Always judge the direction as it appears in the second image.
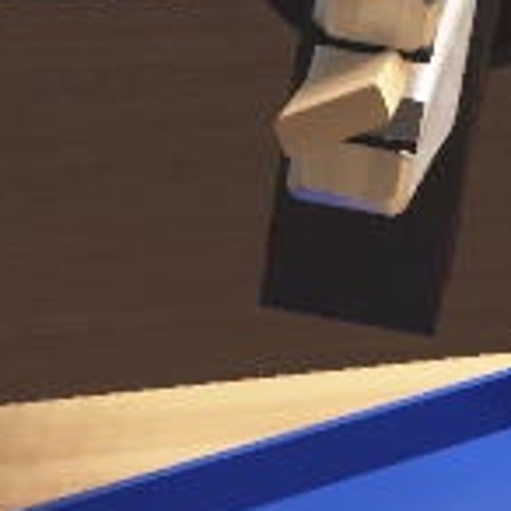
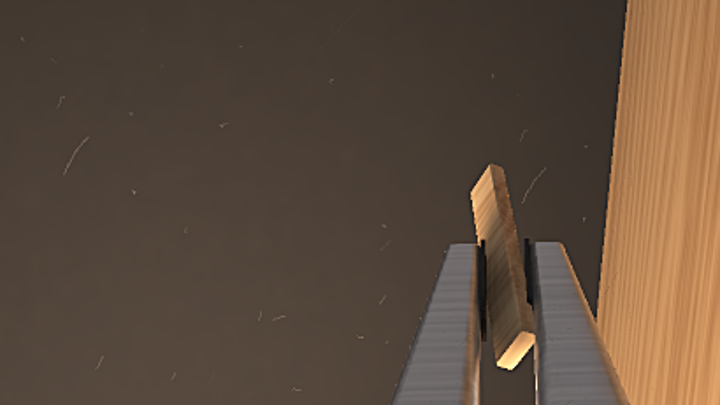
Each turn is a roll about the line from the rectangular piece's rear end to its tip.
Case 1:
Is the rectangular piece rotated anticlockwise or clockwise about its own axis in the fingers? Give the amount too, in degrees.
Clockwise, 31°
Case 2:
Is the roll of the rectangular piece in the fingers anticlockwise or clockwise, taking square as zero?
Clockwise
